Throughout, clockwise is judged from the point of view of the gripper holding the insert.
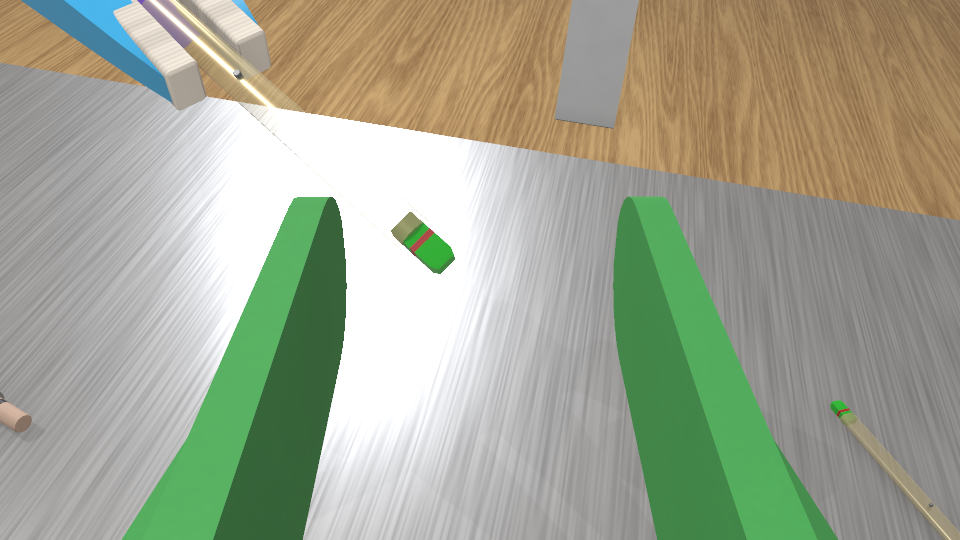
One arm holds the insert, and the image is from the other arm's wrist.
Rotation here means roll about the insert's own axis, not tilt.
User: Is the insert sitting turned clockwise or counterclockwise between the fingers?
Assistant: clockwise
